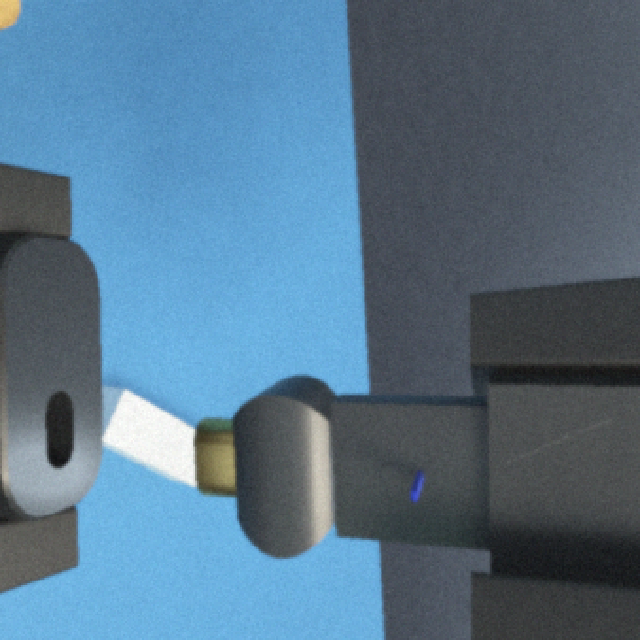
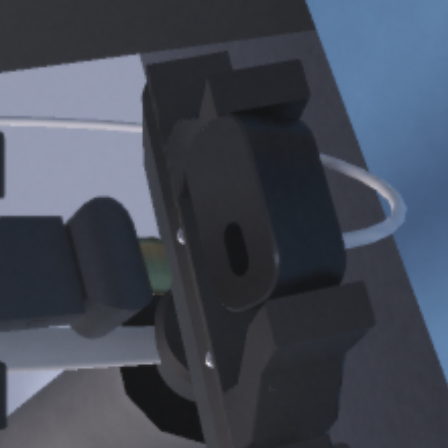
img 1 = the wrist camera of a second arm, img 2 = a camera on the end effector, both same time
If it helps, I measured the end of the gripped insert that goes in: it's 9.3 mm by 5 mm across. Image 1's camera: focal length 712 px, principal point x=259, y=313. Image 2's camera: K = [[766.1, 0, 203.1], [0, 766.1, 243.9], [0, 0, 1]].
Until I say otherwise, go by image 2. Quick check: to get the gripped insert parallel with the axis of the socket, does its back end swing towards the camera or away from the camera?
away
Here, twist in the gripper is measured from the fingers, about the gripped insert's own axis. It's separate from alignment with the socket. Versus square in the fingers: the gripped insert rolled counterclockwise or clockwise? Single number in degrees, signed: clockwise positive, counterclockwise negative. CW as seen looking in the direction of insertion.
-26
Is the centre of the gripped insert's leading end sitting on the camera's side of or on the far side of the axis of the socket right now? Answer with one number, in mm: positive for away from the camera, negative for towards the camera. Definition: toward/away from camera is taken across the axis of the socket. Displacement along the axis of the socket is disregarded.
-4
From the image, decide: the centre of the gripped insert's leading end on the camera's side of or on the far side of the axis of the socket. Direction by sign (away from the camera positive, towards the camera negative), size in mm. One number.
-4
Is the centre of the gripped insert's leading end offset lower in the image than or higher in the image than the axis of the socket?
lower
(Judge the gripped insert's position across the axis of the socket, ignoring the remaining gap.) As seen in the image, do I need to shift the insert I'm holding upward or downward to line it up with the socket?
upward
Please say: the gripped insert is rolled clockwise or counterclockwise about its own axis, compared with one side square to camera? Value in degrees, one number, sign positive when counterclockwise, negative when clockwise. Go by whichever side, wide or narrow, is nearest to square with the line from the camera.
22
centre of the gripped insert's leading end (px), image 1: x=202, y=456
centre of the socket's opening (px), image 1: x=60, y=429
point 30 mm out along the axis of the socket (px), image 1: x=290, y=441
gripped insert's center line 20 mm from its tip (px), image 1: x=372, y=465
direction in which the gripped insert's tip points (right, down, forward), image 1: [-0.95, 0.01, 0.32]
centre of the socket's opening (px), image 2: x=236, y=249
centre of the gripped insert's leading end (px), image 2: x=160, y=265
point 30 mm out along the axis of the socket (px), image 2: x=78, y=257
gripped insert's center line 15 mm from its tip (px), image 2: x=74, y=269
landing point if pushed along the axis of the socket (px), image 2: x=249, y=259
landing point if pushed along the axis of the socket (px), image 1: x=75, y=448
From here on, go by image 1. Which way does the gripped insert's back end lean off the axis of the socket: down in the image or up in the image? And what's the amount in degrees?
0 degrees
